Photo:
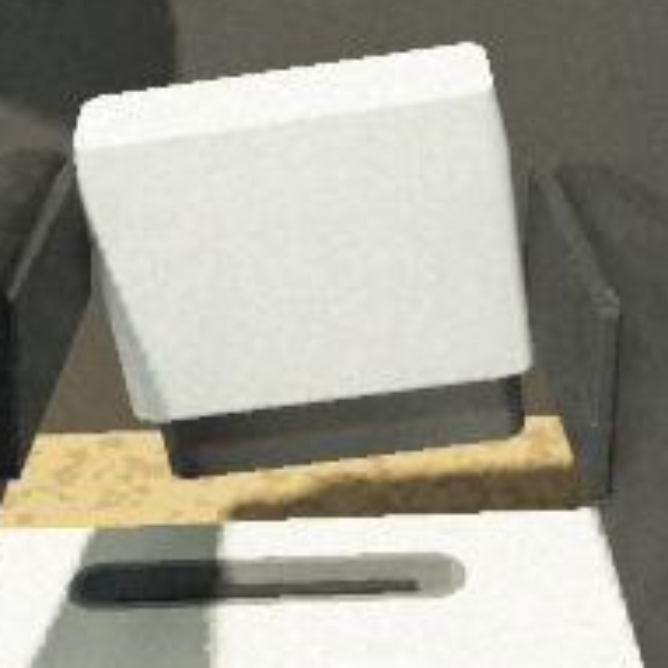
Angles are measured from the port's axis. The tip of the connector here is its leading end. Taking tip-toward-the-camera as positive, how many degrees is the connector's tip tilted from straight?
-9 degrees
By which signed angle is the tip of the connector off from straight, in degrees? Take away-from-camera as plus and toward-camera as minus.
+9°
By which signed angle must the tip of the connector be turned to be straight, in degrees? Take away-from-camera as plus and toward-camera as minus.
-9°
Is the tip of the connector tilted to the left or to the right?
The tip is tilted to the right.
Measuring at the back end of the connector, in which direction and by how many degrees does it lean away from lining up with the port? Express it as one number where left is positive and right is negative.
+7°
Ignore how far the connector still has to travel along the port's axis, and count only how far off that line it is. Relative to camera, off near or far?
Far
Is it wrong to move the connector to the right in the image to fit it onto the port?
Yes
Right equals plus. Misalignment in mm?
8.2 mm
